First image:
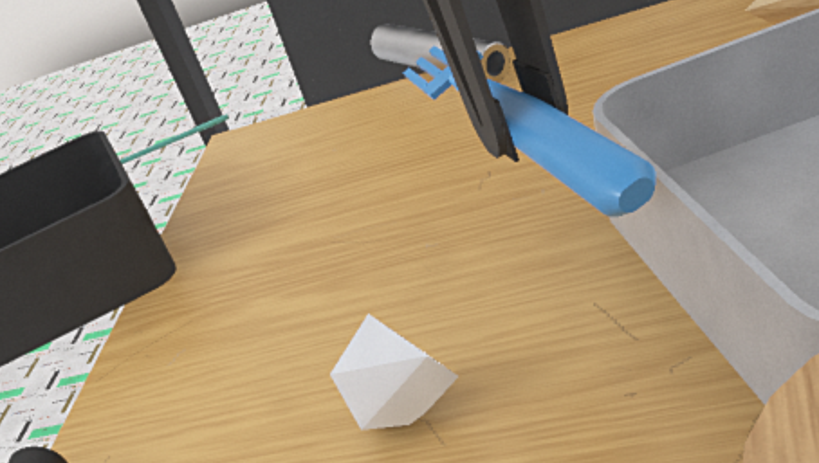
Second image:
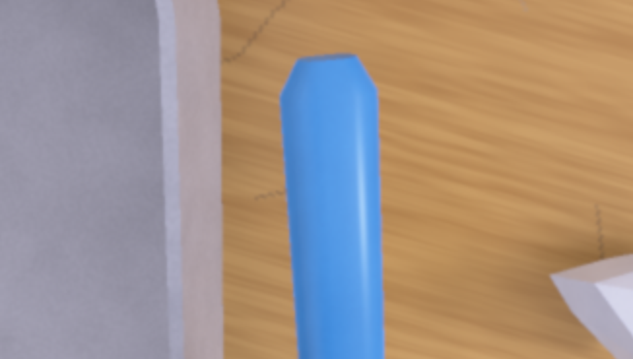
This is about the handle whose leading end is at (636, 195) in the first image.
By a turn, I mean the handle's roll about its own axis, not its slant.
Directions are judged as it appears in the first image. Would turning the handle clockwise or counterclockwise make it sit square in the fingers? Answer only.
Clockwise

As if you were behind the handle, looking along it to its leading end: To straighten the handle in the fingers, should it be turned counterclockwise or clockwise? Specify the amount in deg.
Counterclockwise, 14°

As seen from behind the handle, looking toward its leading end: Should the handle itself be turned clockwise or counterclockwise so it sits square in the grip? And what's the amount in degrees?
Counterclockwise, 14°
